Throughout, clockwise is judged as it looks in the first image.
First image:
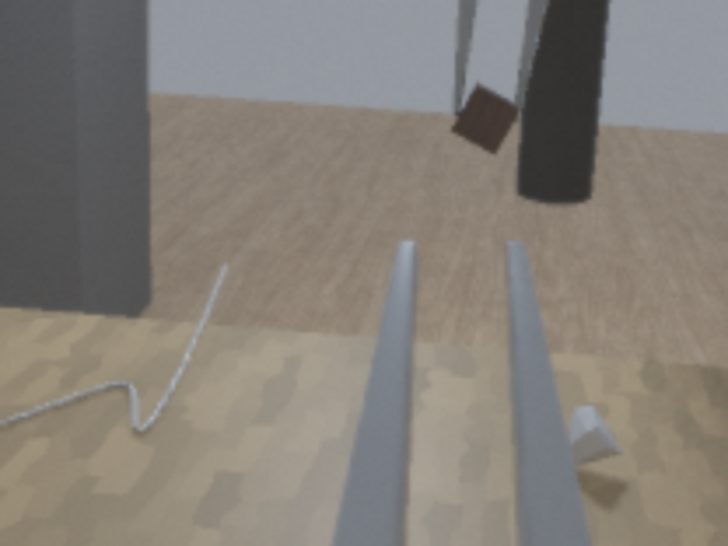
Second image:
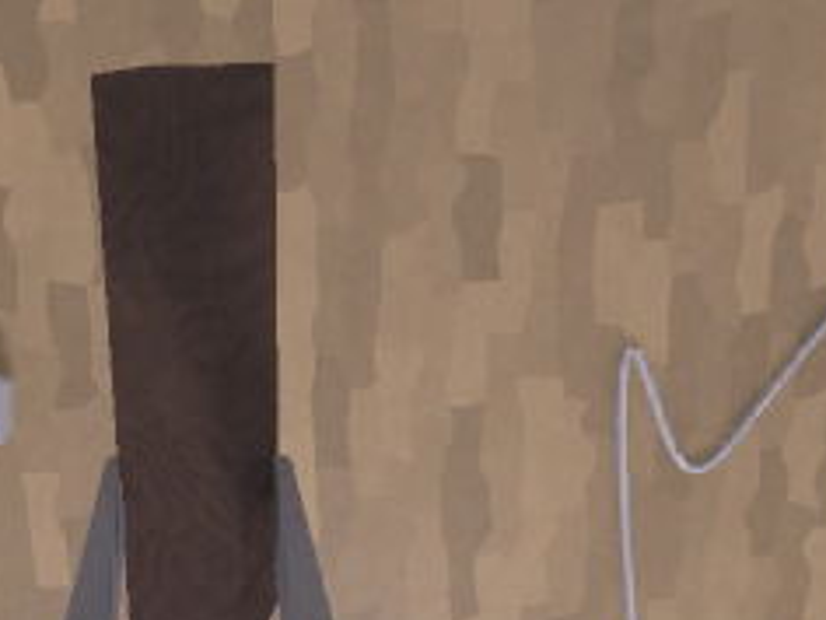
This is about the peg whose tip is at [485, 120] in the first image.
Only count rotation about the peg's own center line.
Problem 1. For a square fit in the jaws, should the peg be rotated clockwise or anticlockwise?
Anticlockwise
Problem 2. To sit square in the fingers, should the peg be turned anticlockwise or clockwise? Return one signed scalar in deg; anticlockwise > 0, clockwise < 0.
+21.3
